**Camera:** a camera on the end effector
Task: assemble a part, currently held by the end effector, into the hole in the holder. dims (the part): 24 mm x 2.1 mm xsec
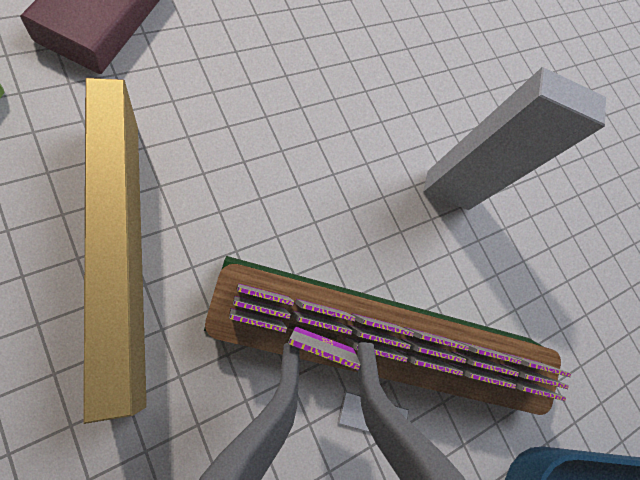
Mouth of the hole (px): [313, 331]
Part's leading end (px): [323, 339]
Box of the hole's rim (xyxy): [288, 322, 339, 340]
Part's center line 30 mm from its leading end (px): [324, 353]
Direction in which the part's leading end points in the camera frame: [0.00, 0.09, 1.00]

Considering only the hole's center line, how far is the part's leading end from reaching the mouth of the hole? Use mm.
Unclear when looking along the axis: probably 24 to 45 mm. A side view would help.
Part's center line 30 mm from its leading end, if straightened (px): [342, 357]
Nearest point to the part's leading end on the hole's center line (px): [328, 345]

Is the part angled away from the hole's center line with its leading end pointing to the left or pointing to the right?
Right

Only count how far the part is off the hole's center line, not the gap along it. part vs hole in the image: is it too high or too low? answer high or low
high

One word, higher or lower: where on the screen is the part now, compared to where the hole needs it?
higher

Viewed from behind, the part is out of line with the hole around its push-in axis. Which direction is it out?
Clockwise

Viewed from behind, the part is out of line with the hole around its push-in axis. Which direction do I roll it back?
Counterclockwise

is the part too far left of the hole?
yes

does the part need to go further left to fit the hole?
no

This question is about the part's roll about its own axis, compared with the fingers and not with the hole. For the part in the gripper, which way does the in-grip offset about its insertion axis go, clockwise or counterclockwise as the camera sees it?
clockwise

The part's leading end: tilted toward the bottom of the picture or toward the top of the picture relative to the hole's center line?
Down
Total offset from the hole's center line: 3 mm
